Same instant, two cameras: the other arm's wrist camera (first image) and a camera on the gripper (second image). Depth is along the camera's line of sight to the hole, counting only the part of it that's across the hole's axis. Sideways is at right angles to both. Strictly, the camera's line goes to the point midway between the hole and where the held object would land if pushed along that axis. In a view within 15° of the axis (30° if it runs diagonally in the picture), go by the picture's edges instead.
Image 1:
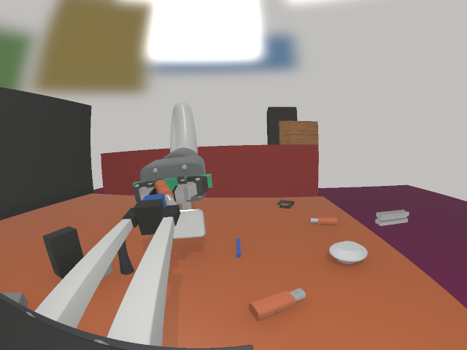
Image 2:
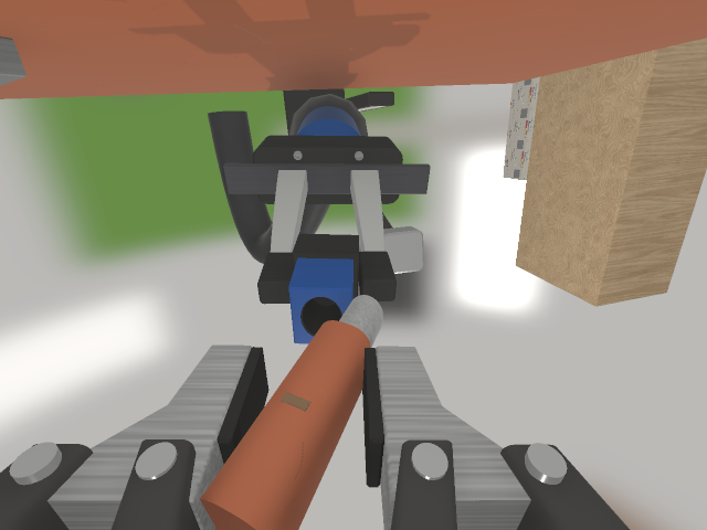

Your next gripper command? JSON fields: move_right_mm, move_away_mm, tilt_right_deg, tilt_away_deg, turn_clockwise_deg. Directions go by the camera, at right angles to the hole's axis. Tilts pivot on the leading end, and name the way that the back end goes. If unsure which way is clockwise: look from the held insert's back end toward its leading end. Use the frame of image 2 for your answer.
{"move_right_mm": -11.3, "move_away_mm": 4.0, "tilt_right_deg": 22, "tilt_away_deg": -4, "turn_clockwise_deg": 0}
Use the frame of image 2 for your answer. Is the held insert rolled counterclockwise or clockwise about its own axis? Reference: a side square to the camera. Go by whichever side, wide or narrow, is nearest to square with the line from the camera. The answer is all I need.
Counterclockwise
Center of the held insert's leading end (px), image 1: (171, 206)
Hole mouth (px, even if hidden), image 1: (157, 205)
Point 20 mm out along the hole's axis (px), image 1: (161, 195)
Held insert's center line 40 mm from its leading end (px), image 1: (162, 190)
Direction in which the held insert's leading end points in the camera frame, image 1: [0.51, 0.26, -0.82]
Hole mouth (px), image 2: (321, 318)
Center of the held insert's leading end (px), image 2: (367, 313)
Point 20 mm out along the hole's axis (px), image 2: (312, 382)
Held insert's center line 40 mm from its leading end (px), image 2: (275, 474)
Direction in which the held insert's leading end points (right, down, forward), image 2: [0.39, -0.51, 0.77]
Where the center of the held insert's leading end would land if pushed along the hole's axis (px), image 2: (366, 309)
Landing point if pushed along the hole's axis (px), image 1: (171, 207)
